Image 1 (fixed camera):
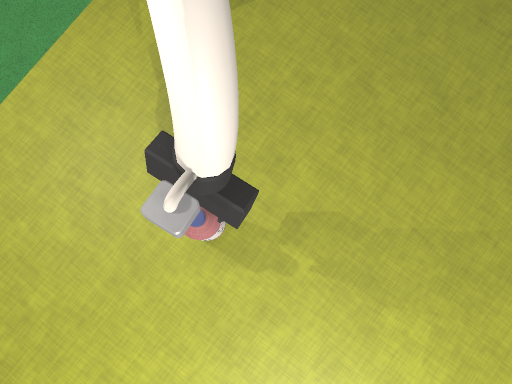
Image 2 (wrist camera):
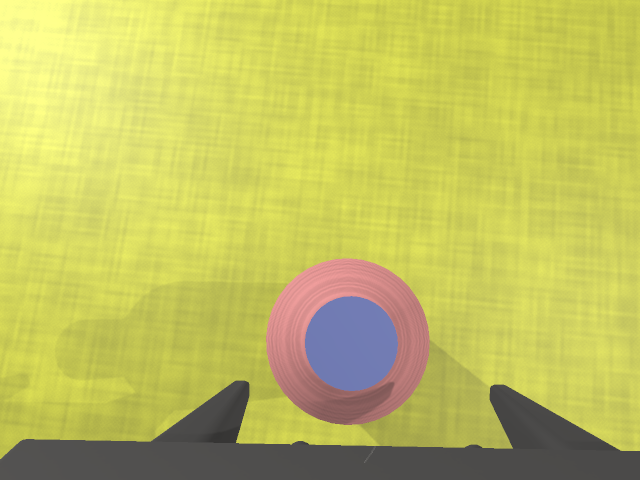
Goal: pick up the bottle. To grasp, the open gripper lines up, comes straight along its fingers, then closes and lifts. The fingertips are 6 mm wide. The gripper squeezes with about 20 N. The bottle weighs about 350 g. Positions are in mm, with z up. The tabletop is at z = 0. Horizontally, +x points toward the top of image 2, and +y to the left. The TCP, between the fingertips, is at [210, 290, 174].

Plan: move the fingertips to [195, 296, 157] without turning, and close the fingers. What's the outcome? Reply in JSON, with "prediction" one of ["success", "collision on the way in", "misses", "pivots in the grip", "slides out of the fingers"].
{"prediction": "misses"}
